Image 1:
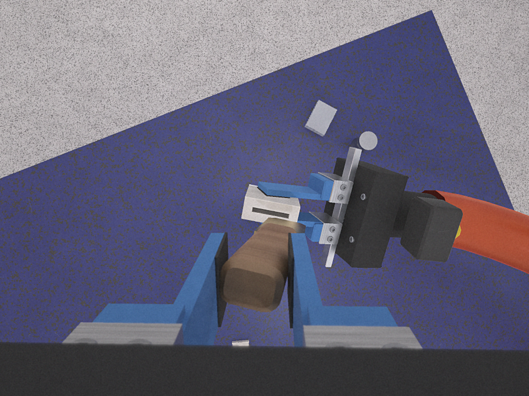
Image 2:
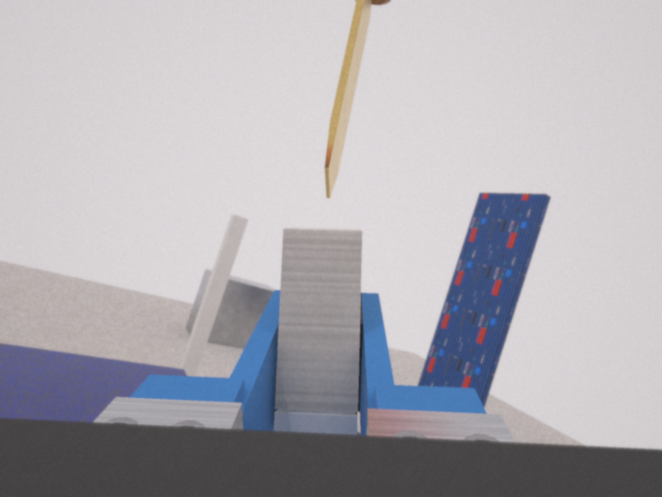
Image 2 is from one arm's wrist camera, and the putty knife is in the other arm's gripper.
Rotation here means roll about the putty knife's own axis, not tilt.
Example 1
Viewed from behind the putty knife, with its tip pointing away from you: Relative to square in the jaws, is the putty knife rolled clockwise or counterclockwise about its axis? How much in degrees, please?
Clockwise, 11°

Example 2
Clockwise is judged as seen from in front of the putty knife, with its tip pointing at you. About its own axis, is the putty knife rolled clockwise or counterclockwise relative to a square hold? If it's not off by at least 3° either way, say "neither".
Counterclockwise
